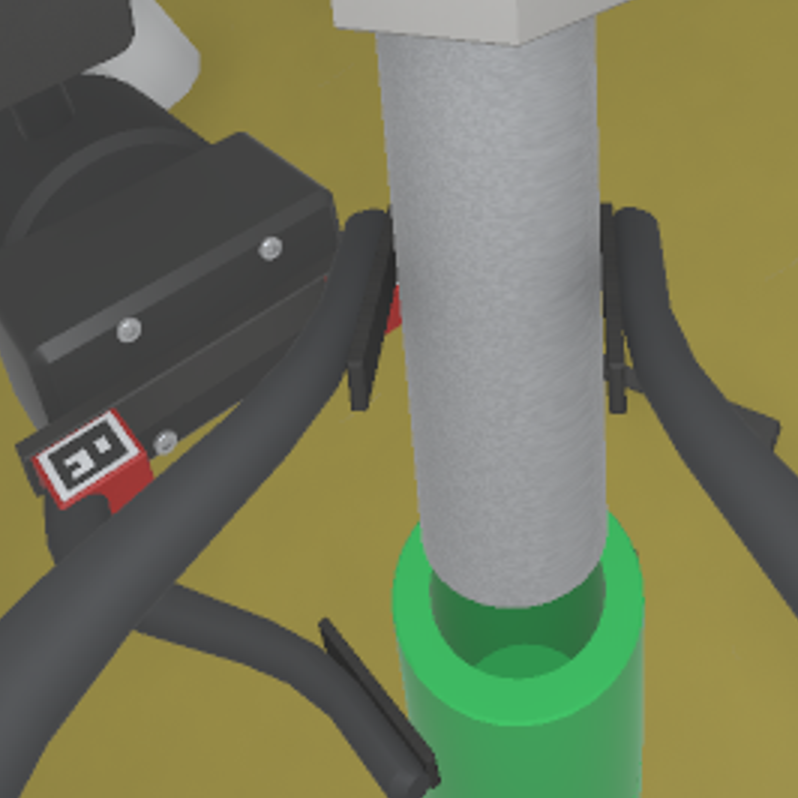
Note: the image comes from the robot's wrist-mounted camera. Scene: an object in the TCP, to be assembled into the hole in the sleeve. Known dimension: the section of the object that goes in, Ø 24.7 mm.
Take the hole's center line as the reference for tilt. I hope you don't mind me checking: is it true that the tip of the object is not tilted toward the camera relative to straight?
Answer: No
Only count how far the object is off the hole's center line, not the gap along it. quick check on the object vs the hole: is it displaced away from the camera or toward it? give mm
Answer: toward the camera, 4 mm
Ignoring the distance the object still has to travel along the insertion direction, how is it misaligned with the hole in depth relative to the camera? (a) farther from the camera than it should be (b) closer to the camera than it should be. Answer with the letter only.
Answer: b
